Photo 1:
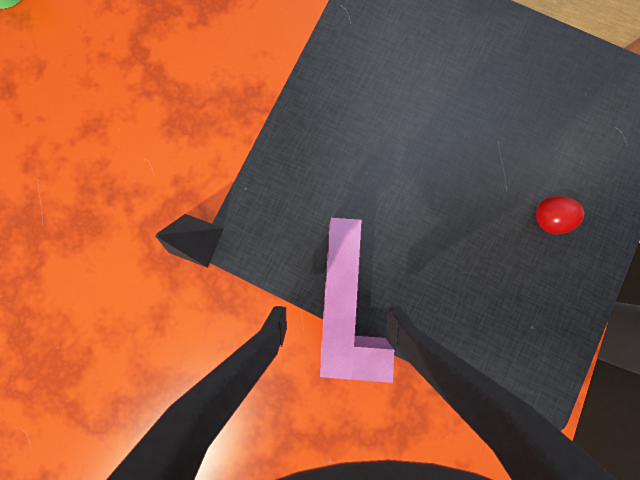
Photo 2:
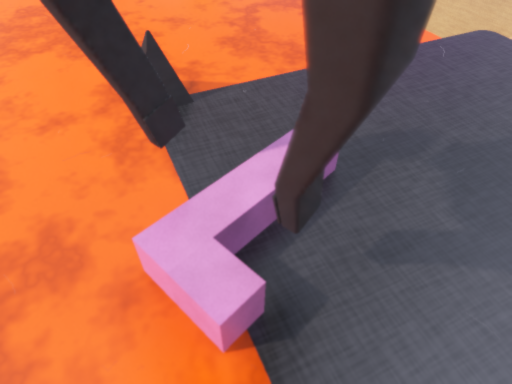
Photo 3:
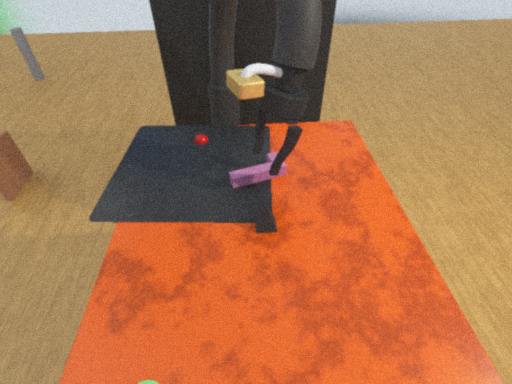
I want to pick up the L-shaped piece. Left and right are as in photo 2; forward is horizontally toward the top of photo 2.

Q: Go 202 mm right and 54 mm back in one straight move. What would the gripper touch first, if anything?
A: Nothing
